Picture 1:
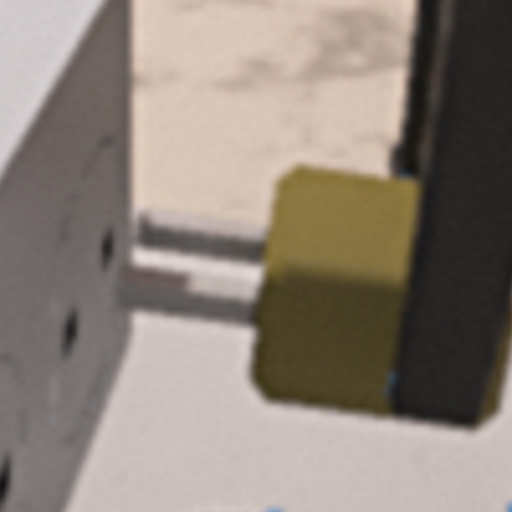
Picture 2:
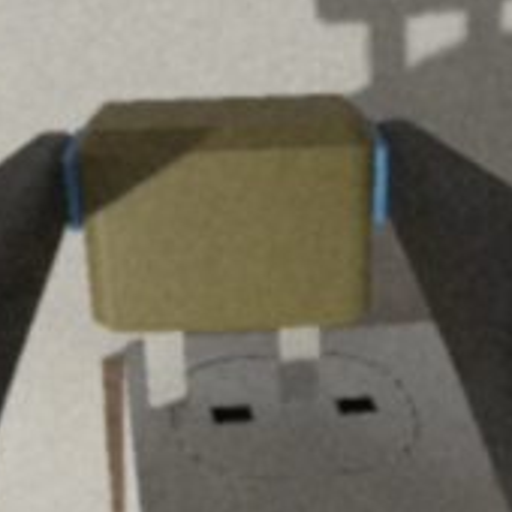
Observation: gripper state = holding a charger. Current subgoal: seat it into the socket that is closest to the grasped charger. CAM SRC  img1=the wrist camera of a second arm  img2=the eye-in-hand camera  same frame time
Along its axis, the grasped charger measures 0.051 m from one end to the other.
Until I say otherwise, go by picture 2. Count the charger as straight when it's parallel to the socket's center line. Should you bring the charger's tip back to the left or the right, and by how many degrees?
The left, 4.9°

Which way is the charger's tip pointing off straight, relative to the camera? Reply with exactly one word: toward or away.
toward

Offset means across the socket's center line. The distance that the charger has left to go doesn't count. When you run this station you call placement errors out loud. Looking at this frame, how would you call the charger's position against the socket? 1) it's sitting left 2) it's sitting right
1

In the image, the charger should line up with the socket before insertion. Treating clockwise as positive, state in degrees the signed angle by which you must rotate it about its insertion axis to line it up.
-8.0°

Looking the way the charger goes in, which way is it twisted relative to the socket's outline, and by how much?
Clockwise, 8.0°

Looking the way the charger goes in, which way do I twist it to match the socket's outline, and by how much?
Counterclockwise, 8.0°

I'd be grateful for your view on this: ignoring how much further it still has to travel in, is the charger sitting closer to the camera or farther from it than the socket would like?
closer

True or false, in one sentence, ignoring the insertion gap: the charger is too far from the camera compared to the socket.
False, it is not too far from the camera.
